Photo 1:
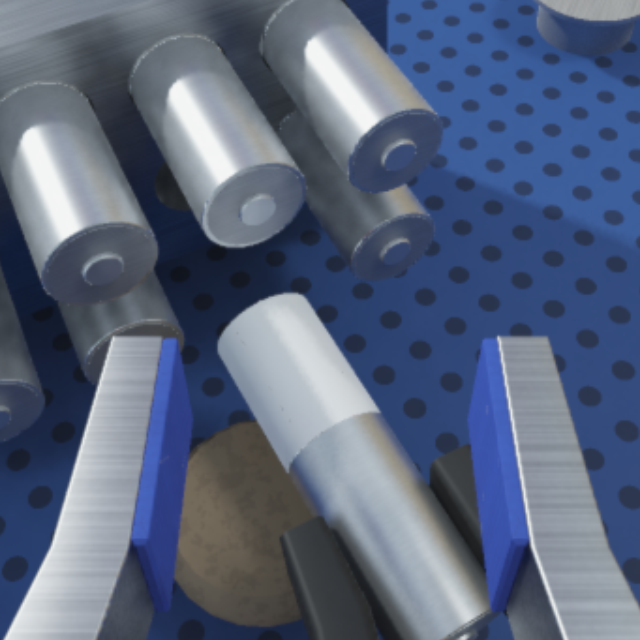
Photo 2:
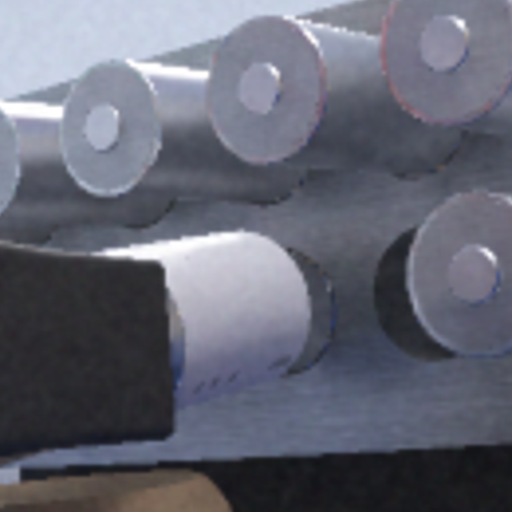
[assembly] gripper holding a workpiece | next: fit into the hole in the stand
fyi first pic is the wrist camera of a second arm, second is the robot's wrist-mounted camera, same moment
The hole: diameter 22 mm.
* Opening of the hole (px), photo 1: [199, 175]
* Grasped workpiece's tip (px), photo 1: [262, 326]
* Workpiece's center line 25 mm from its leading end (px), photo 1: [323, 425]
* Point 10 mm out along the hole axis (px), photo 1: [215, 203]
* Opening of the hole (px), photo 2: [431, 293]
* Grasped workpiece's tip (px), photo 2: [244, 308]
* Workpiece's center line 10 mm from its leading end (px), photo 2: [204, 317]
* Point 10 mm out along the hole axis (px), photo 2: [399, 294]
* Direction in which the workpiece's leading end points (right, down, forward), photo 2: [0.63, -0.14, 0.76]
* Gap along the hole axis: 45 mm
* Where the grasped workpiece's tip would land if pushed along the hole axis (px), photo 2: [411, 299]
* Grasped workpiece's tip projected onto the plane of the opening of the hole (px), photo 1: [185, 182]
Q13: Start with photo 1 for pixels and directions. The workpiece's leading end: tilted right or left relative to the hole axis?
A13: Left
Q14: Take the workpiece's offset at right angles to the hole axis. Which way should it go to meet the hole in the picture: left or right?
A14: Right
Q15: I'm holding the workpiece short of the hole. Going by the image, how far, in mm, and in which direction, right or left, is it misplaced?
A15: 4 mm, left
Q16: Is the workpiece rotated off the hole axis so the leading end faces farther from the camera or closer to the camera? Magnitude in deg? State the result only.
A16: 6° closer
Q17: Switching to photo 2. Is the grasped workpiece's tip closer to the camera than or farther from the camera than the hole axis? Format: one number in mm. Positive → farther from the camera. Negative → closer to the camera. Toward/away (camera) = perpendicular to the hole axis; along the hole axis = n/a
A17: 4
